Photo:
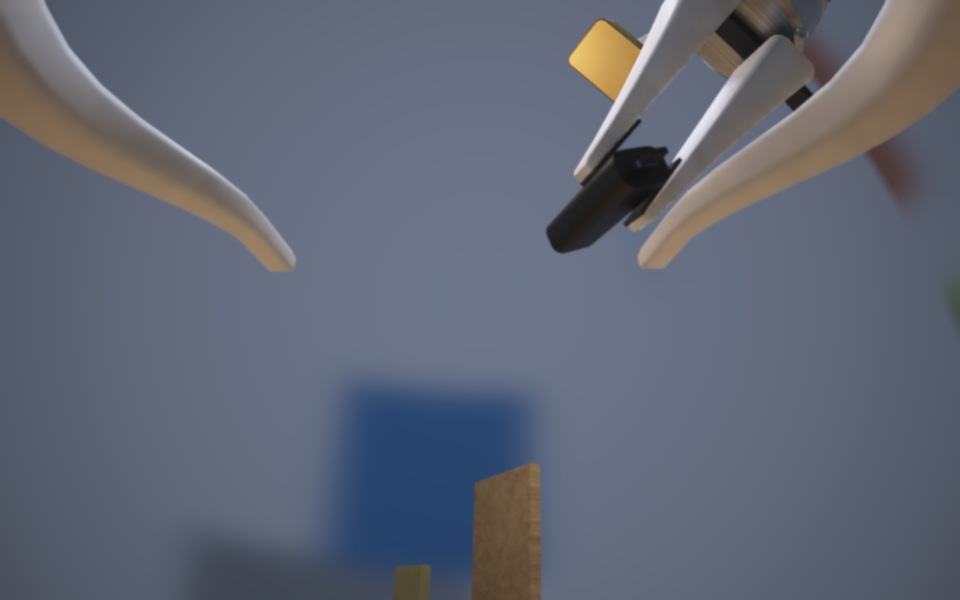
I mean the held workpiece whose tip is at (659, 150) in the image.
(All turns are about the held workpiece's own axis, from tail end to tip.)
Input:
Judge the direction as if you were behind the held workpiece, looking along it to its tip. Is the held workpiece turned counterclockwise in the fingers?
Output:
yes
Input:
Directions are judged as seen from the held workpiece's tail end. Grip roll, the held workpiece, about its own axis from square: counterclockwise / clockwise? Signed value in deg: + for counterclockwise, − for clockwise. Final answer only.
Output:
30.1
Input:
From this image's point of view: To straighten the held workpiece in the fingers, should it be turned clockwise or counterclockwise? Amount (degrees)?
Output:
counterclockwise, 30.1°
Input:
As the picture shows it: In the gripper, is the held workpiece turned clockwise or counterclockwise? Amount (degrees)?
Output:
clockwise, 30.1°
